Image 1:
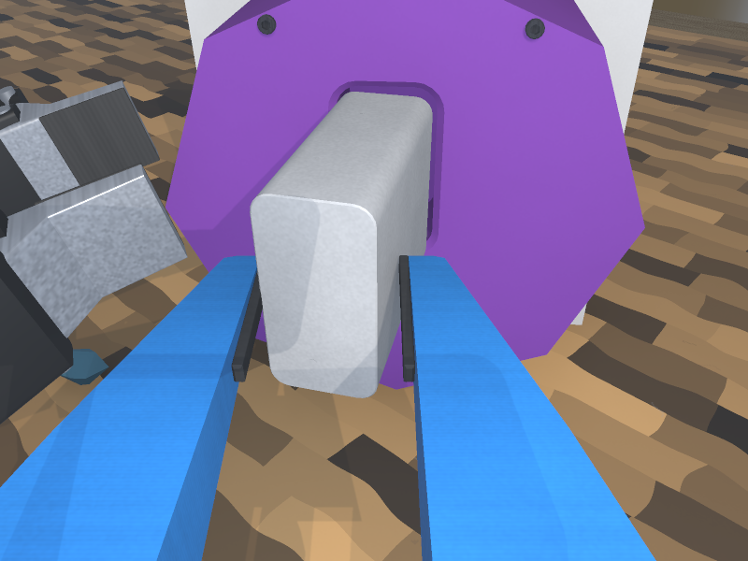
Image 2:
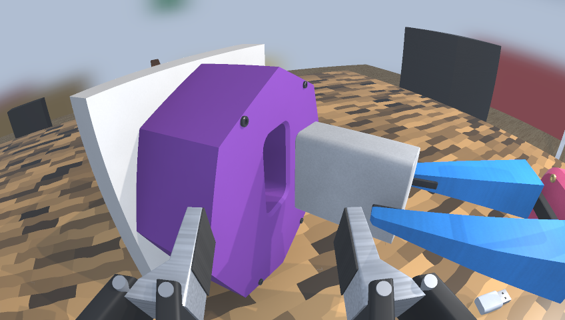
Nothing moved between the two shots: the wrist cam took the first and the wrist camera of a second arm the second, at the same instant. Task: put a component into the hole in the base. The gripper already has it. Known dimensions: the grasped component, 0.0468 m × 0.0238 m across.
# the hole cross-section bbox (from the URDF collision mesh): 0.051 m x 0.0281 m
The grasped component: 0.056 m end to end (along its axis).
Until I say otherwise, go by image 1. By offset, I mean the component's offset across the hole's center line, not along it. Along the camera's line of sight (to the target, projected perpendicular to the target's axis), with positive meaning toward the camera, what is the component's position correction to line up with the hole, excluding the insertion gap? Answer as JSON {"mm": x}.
{"mm": -6.7}
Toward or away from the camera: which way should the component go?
Away from the camera
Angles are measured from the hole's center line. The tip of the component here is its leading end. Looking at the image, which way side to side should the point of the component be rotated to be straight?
Left
